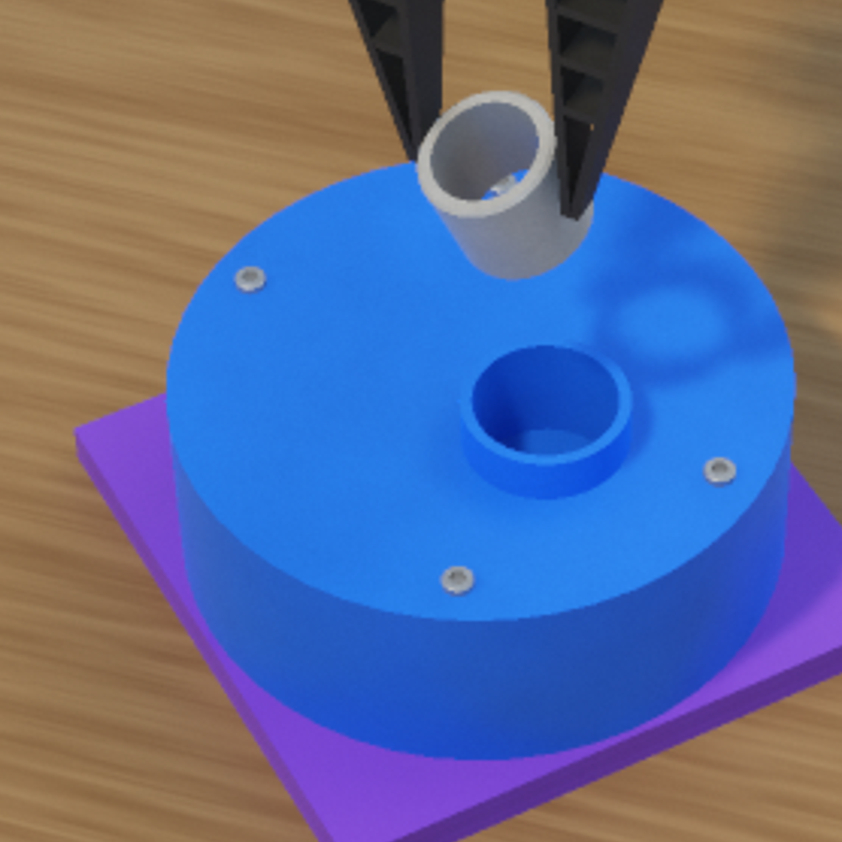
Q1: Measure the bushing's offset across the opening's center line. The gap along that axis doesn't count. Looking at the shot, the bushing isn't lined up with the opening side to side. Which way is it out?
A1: Left
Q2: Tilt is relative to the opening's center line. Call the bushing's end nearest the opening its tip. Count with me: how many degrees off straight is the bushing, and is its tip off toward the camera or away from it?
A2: 13 degrees, away from the camera.
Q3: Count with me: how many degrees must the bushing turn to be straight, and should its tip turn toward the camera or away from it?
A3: 13 degrees, toward the camera.
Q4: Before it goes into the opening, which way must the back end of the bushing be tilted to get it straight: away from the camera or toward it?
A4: The back end must be tilted 13° away from the camera.
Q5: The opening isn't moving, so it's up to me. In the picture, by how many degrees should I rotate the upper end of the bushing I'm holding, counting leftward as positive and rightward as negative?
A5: -18°
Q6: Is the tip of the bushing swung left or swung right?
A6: It's swung right.
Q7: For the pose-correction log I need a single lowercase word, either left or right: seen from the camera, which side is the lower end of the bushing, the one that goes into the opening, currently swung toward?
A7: right
